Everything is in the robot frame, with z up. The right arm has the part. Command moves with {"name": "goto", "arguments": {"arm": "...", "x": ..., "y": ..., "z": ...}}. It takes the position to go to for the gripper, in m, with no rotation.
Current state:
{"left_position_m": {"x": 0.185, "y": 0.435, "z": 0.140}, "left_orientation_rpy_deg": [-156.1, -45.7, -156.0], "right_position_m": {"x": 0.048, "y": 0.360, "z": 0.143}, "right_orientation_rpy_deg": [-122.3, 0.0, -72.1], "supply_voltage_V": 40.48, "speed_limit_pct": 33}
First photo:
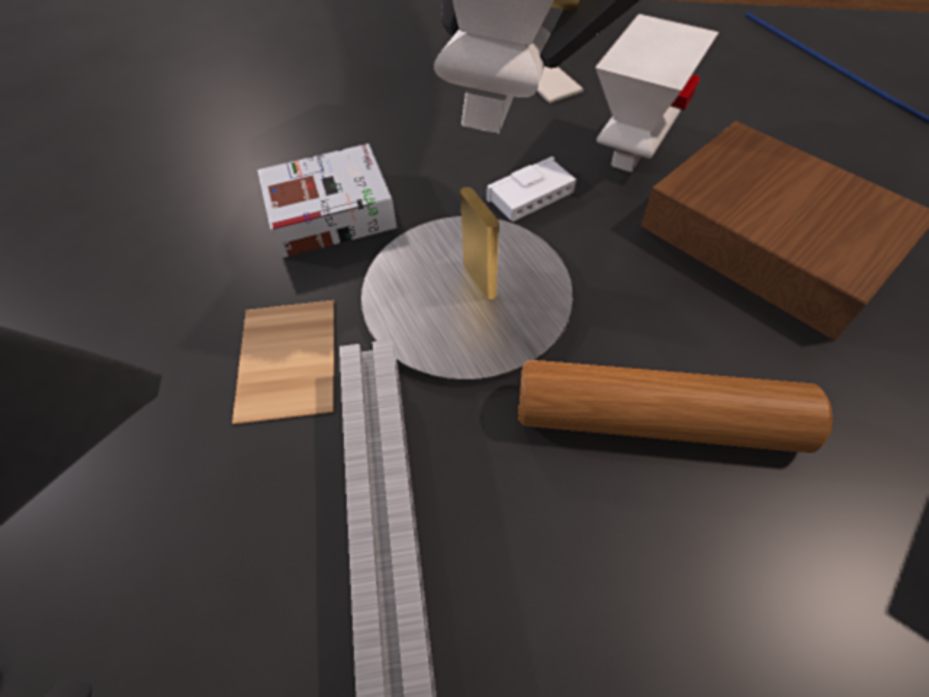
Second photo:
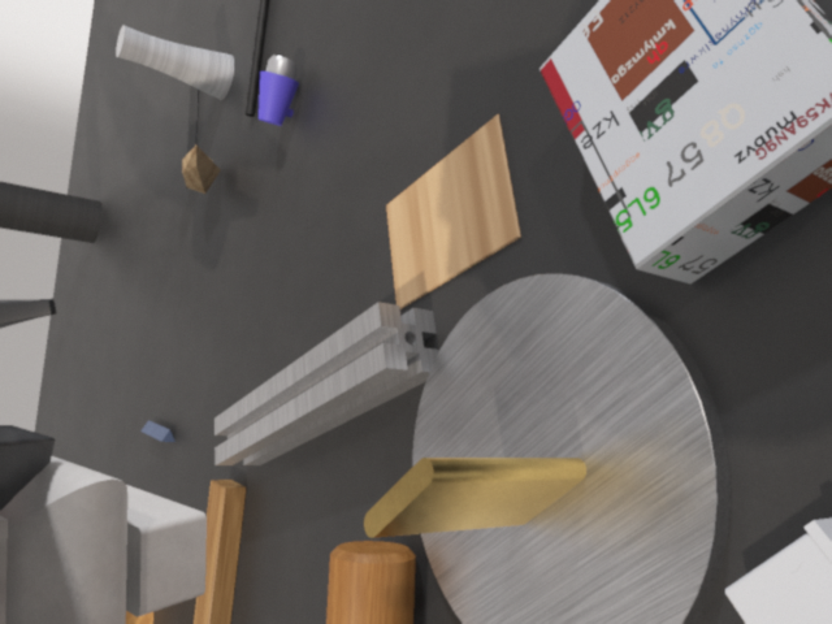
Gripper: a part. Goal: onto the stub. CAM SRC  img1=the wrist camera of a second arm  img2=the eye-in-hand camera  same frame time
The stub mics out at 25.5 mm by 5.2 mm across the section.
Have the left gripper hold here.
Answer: {"name": "goto", "arguments": {"arm": "left", "x": 0.185, "y": 0.435, "z": 0.140}}
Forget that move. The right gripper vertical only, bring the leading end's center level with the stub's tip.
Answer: {"name": "goto", "arguments": {"arm": "right", "x": 0.048, "y": 0.360, "z": 0.099}}
